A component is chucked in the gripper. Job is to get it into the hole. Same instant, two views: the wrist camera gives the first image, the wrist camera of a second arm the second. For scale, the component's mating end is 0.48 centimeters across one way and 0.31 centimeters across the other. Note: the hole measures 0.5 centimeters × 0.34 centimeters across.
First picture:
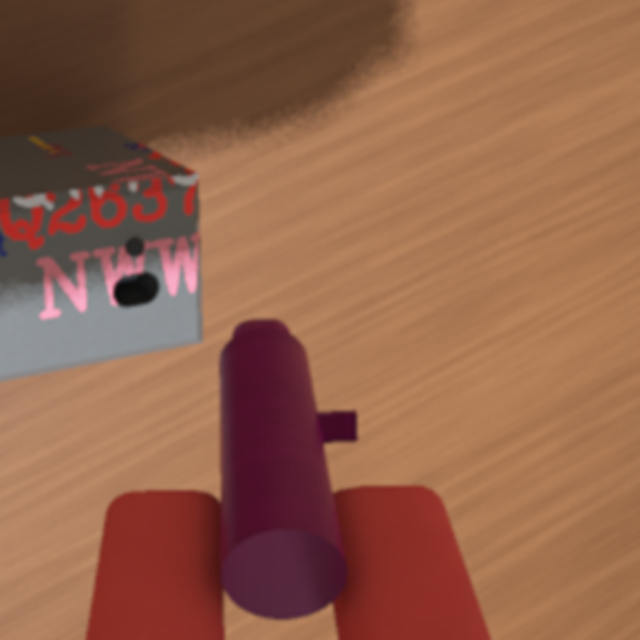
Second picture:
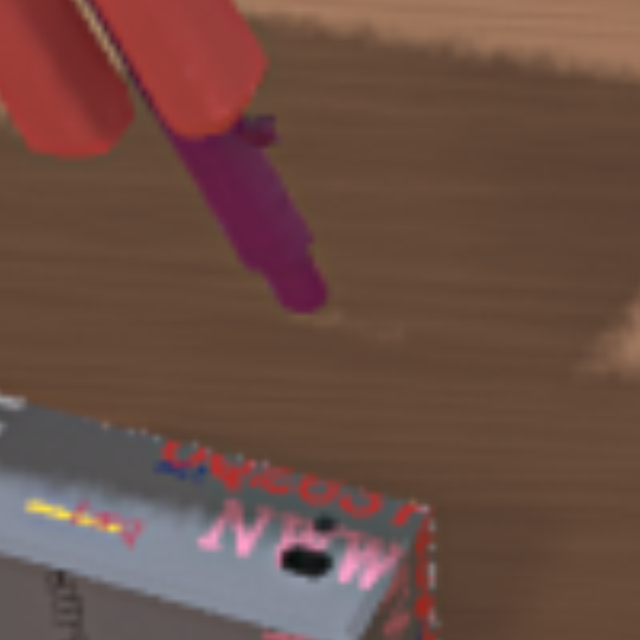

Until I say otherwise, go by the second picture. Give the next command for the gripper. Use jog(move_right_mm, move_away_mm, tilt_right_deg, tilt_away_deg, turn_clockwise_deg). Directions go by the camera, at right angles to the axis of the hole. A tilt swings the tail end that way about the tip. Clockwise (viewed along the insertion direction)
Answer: jog(-2.4, -4.0, 22, -11, 2)
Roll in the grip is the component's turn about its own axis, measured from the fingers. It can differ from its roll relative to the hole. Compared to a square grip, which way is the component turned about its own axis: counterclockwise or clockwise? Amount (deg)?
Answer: counterclockwise, 2°
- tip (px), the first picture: (260, 332)
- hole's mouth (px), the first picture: (136, 289)
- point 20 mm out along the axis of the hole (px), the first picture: (220, 355)
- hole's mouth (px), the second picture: (305, 561)
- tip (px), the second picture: (309, 304)
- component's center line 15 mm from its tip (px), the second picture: (227, 164)
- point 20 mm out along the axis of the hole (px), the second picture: (290, 401)
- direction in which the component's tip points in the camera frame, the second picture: [0.42, 0.69, 0.59]
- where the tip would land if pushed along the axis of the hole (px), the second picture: (329, 527)
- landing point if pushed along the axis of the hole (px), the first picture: (137, 245)
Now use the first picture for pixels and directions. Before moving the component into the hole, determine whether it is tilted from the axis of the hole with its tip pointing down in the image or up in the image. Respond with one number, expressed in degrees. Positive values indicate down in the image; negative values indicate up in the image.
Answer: -1
